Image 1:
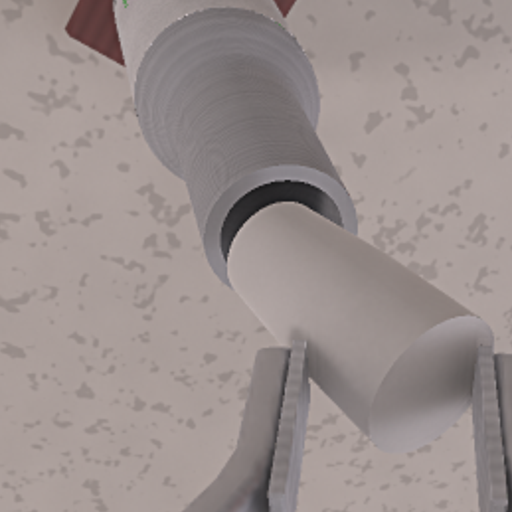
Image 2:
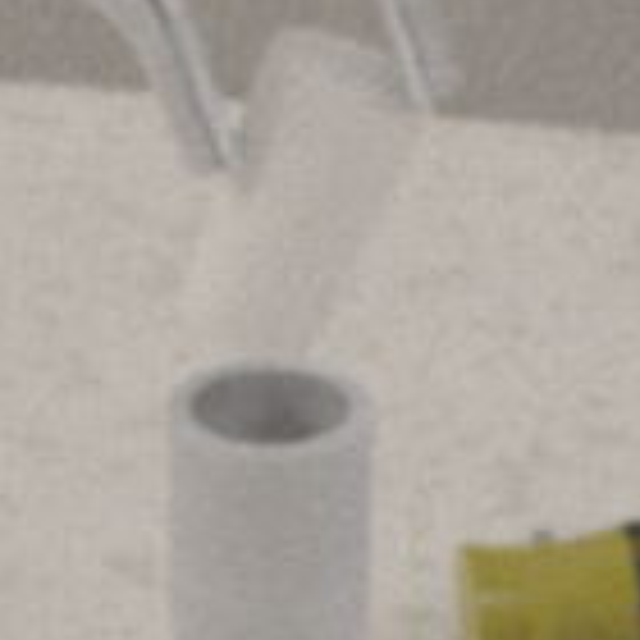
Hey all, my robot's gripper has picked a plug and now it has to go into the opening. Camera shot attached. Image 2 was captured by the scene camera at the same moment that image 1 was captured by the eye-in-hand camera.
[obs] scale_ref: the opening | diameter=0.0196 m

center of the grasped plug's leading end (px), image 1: x=275, y=252
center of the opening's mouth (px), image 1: x=282, y=236
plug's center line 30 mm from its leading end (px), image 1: x=405, y=363
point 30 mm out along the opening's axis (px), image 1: x=331, y=358
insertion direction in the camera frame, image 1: [-0.31, -0.67, 0.67]
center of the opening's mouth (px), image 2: x=270, y=406
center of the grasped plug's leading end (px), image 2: x=244, y=328
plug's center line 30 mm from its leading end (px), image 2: x=337, y=112
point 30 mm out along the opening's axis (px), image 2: x=271, y=179
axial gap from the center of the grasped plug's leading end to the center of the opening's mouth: 9.0 mm
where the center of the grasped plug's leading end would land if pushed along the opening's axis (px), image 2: x=244, y=394
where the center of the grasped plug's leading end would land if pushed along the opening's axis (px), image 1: x=263, y=220
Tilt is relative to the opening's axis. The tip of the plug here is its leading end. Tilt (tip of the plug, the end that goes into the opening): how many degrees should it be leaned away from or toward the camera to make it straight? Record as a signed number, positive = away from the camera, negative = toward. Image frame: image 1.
6°
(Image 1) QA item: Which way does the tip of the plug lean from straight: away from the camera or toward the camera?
The tip leans 6° toward the camera.
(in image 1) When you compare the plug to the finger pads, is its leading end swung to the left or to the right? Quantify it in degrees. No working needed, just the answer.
left, 40°
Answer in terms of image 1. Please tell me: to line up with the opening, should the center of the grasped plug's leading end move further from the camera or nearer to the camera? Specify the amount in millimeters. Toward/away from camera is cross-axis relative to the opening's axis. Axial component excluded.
further, 4.0 mm
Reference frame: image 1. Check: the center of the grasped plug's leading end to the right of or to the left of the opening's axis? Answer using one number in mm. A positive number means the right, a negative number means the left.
-1.9
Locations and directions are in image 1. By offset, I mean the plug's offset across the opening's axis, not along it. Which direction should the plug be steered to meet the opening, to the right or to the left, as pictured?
It should be steered to the right.
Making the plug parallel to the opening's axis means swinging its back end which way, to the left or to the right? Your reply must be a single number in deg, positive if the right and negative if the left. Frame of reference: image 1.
-20
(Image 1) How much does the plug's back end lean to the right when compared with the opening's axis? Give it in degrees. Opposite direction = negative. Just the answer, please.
20
